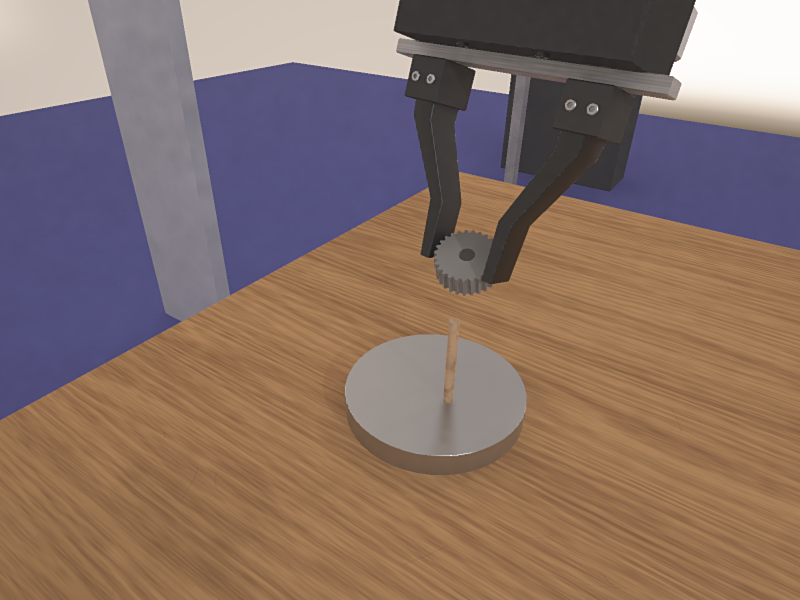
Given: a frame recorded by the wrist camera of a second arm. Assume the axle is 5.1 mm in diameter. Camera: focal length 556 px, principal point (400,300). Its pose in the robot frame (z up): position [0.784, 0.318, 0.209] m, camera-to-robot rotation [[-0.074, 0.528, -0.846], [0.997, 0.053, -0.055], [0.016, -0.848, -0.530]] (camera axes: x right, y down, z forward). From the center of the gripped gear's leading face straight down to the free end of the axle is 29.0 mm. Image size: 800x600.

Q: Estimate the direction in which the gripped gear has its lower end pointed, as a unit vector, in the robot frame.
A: [-0.40, 0.10, -0.91]
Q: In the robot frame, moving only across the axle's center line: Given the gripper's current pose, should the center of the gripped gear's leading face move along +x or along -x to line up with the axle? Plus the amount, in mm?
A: -x, 2.7 mm
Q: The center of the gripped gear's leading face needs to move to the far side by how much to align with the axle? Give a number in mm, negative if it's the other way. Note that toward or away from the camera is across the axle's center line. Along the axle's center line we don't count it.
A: 2.5
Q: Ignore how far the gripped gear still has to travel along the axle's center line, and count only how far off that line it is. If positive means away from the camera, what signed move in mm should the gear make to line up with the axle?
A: +2.5 mm
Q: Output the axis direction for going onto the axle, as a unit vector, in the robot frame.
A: [0.00, 0.00, -1.00]
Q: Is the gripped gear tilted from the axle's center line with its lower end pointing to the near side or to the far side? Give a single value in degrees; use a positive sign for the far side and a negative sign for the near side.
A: 24
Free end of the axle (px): (454,320)
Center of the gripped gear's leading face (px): (467,269)
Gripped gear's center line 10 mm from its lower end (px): (466,255)
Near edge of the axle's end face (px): (454,323)
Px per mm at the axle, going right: 2.1
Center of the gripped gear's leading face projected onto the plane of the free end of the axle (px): (462,324)
